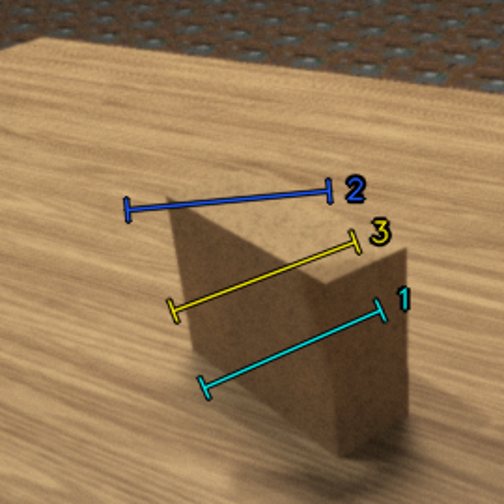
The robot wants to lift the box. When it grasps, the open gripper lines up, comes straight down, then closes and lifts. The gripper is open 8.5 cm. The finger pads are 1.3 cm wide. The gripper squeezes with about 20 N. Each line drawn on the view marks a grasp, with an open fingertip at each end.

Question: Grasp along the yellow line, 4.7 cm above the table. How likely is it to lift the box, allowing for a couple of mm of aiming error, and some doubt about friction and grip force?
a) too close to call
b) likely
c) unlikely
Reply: b
